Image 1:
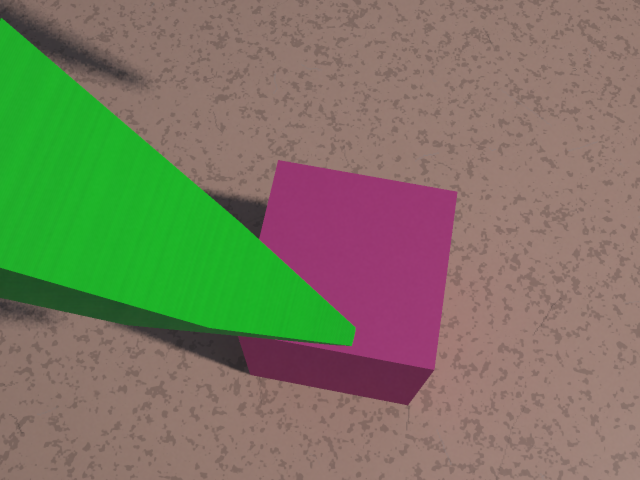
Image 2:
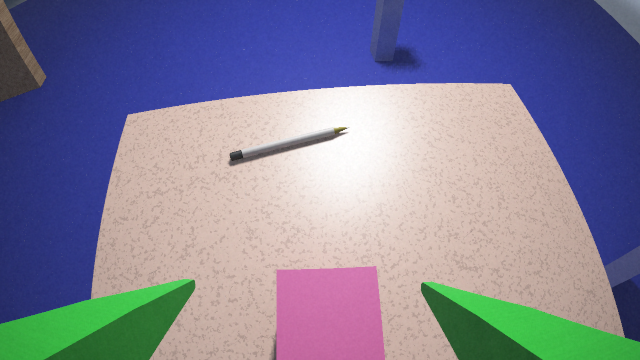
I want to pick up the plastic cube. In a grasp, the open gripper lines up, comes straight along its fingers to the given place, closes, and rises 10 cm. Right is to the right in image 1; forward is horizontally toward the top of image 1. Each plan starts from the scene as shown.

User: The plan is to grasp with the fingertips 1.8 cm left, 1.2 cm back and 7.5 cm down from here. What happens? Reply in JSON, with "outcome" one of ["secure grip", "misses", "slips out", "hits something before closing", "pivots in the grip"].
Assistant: {"outcome": "secure grip"}

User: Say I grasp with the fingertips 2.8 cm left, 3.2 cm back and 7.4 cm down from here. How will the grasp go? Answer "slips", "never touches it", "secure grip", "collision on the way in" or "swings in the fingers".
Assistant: collision on the way in

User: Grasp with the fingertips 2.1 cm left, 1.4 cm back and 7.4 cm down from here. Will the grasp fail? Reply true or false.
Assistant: false

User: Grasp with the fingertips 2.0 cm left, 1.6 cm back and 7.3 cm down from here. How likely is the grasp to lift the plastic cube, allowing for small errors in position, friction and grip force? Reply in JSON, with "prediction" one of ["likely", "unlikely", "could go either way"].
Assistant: {"prediction": "likely"}

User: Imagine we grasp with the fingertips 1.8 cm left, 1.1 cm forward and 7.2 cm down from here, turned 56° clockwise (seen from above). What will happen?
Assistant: It slips out as the fingers close.

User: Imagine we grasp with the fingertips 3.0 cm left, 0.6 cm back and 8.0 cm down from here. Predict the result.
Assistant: It's held firmly, and lifts cleanly.

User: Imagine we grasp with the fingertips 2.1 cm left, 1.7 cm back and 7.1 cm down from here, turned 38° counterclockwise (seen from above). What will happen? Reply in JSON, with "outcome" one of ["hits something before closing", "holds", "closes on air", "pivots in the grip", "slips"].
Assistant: {"outcome": "slips"}

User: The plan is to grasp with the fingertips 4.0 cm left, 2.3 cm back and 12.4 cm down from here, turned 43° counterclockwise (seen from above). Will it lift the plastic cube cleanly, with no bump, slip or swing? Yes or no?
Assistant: No

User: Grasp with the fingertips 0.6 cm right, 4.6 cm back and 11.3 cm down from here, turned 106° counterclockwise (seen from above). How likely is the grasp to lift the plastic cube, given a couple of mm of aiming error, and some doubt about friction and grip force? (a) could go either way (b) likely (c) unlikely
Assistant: c

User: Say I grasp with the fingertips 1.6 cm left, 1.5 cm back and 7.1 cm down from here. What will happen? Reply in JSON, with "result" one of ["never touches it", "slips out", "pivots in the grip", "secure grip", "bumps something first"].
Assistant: {"result": "secure grip"}

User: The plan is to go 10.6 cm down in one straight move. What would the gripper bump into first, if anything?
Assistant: Nothing
